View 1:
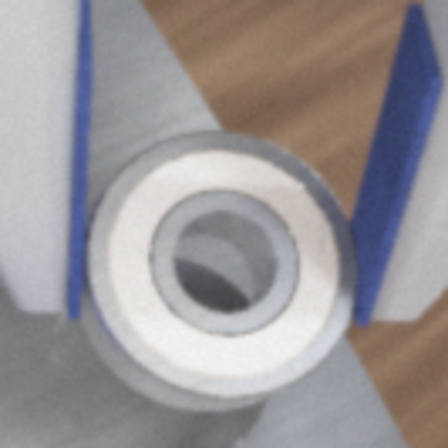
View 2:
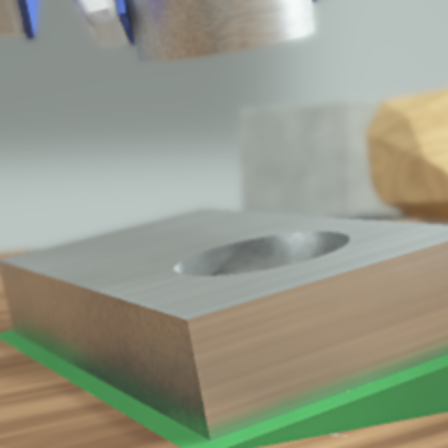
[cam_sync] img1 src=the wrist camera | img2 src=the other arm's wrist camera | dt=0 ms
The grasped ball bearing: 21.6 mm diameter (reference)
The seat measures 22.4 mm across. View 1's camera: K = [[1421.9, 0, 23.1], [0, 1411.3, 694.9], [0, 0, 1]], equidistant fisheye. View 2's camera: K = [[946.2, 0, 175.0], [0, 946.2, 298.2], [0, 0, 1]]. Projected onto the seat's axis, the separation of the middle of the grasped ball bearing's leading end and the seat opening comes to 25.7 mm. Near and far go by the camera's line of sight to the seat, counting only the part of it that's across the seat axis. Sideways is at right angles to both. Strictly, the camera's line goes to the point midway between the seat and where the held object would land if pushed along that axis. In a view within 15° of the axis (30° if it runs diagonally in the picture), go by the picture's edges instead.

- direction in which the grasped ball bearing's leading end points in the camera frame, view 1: [-0.06, -0.09, 0.99]

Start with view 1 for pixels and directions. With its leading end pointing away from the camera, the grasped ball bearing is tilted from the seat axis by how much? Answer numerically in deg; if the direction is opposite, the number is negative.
4
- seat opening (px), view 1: (163, 361)
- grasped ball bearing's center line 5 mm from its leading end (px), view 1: (216, 271)
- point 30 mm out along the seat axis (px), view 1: (213, 271)
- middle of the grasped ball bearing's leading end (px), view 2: (225, 45)
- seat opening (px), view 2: (261, 252)

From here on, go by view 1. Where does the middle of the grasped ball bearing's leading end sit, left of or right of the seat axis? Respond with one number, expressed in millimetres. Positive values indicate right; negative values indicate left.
-0.2
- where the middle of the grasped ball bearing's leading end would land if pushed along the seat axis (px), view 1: (163, 357)

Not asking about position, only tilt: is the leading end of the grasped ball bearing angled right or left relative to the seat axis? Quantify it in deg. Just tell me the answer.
4° left

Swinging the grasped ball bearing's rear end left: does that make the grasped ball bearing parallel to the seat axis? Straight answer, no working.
yes
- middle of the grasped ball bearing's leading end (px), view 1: (204, 283)
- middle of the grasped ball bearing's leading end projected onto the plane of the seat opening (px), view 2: (261, 251)
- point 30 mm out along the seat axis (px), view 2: (219, 9)

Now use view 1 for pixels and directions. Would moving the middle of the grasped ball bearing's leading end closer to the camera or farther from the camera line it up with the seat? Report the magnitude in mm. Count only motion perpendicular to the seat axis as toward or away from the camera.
0.3 mm closer
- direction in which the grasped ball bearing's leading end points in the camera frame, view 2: [0.16, 0.94, 0.31]

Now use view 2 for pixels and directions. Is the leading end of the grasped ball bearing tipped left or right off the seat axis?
left

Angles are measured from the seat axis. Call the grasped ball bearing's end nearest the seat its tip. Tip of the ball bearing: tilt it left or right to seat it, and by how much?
Right by 2°
